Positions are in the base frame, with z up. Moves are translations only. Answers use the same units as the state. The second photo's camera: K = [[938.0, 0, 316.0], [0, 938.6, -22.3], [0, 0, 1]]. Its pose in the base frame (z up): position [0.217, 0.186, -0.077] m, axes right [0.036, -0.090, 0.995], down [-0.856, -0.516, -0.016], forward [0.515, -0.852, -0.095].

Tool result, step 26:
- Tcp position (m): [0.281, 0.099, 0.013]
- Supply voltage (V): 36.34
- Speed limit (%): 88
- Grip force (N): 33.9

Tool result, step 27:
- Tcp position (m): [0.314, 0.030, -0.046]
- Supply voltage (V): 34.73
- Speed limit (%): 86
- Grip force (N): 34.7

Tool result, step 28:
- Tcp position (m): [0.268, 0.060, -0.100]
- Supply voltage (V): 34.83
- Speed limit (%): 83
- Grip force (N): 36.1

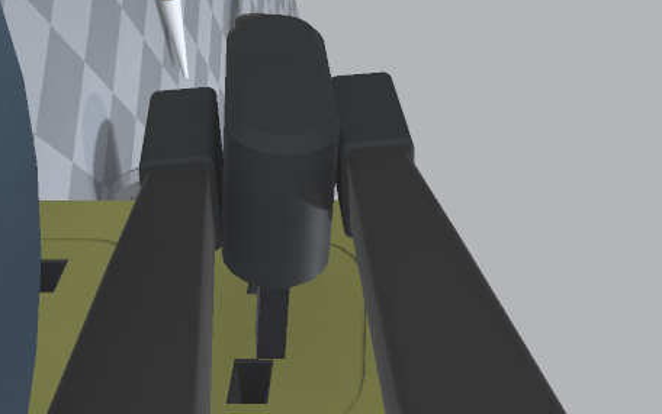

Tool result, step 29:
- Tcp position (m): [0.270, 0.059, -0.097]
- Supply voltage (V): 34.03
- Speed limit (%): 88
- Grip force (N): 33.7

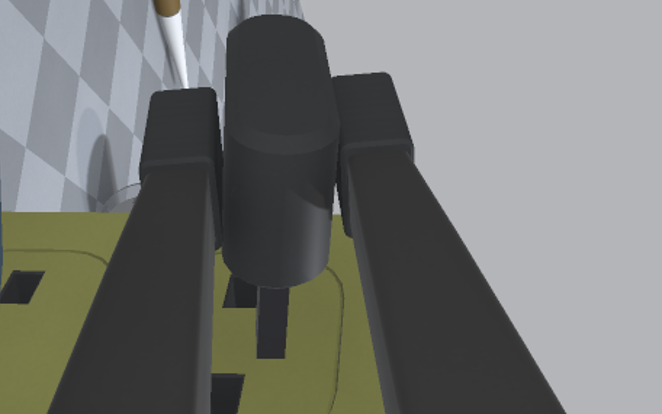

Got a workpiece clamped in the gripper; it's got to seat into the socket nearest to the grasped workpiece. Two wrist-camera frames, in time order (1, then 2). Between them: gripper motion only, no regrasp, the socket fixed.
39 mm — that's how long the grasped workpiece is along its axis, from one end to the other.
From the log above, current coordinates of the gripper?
[0.270, 0.059, -0.097]
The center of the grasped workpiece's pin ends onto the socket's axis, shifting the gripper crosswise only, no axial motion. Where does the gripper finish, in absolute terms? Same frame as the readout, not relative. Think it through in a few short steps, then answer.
Now at [0.270, 0.059, -0.097]
Move by [-0.002, 0.002, -0.005]
x: 0.270 - 0.002 = 0.268
y: 0.059 + 0.002 = 0.061
z: -0.097 - 0.005 = -0.102
=> [0.268, 0.061, -0.102]
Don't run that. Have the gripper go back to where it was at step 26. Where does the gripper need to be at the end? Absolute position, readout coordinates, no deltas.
[0.281, 0.099, 0.013]
